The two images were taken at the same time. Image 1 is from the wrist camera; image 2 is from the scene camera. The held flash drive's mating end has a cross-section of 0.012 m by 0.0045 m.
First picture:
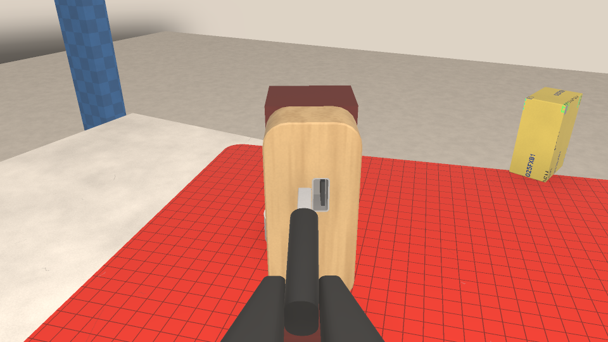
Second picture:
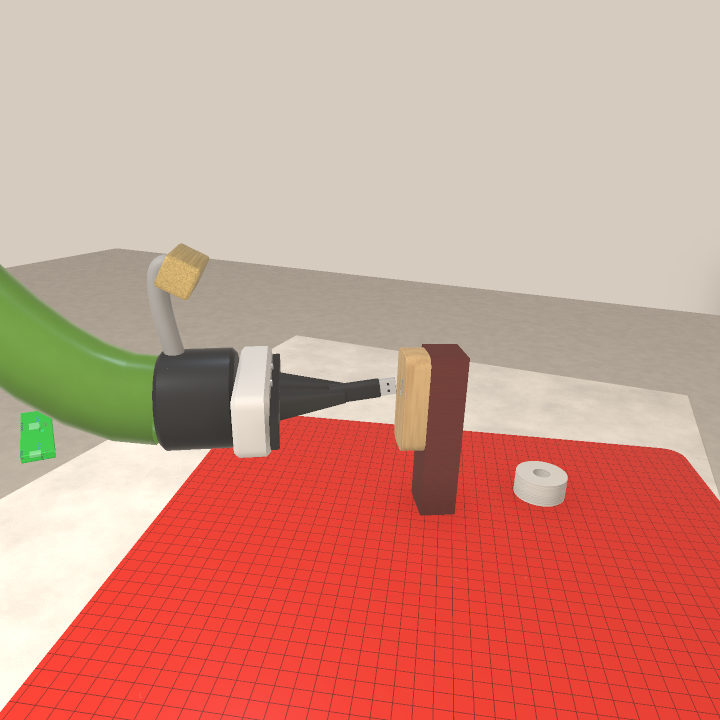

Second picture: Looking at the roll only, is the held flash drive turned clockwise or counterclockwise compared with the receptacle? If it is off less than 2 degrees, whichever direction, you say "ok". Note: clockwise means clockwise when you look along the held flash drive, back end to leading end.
ok

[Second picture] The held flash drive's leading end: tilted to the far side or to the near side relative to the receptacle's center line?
near side

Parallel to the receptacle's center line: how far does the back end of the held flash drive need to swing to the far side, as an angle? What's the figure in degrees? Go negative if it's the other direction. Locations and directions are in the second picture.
-5

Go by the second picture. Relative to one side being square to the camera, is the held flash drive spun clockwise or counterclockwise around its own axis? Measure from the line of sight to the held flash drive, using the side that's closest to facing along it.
clockwise

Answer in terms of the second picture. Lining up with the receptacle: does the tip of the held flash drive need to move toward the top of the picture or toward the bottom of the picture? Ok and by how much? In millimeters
down, 1.8 mm

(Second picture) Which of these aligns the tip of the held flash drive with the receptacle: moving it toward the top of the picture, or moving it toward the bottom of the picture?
down

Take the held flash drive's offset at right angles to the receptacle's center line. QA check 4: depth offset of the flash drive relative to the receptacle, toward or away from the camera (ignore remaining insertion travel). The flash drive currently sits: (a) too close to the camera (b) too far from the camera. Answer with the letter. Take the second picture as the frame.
b

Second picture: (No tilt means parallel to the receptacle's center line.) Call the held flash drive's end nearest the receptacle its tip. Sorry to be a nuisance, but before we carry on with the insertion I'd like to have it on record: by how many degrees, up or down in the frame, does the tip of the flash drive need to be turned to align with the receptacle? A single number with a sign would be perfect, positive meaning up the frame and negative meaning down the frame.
-8°

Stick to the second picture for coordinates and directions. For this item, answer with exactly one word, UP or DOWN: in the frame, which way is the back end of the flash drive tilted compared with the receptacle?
DOWN
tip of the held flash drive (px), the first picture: [304, 201]
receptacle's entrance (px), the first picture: [320, 195]
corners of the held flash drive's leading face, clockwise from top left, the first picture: [298, 187], [311, 187], [311, 214], [298, 214]
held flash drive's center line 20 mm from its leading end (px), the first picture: [303, 241]
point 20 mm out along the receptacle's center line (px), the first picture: [323, 225]
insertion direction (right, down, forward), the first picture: [0.00, -0.45, 0.89]
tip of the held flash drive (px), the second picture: [395, 385]
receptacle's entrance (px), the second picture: [401, 387]
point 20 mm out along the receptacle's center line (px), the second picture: [374, 387]
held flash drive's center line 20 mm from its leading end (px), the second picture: [369, 389]
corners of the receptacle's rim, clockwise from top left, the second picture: [401, 378], [402, 380], [401, 396], [400, 394]
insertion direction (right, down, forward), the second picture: [0.99, -0.01, 0.12]
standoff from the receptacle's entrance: 3.6 mm
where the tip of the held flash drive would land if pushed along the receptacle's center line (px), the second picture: [400, 385]
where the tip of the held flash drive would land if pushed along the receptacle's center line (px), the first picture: [304, 196]

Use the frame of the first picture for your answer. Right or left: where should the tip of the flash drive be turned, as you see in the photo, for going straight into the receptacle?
left

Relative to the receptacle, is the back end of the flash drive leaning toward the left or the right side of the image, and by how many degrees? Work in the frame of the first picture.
Toward the left side, 2 degrees

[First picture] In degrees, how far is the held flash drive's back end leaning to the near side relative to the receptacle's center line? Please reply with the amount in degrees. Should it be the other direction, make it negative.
-9

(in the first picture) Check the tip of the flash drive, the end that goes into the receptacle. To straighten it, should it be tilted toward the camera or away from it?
Away from it
